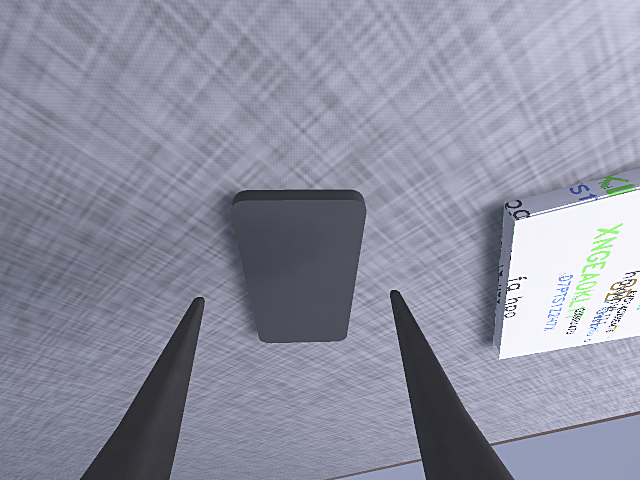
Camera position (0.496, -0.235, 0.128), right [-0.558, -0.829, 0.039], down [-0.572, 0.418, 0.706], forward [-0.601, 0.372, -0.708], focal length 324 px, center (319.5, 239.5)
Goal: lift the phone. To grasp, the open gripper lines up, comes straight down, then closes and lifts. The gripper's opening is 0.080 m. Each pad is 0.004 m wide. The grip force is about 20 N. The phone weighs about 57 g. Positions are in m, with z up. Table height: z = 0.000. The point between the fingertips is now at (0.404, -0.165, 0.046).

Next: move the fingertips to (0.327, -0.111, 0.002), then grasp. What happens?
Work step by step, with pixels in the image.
Open fingertips: (247, 323) and (356, 319)
Their height above the table: 0.002 m
Way in: clear.
The fingers overlap it by 0.006 m from their tips.
Width at the pads: 0.064 m
Once gripped, the pads press on it head-on.
Weight: about 57 g
Center of mass: (301, 283), 0.048 m horizontally from the middle of where it's gripped
The pads can hold that.
Answer: It's held firmly, and lifts cleanly.

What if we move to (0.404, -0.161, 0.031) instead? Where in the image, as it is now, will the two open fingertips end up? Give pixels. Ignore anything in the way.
(204, 275) and (375, 269)

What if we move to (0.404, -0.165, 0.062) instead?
(195, 333) and (397, 325)
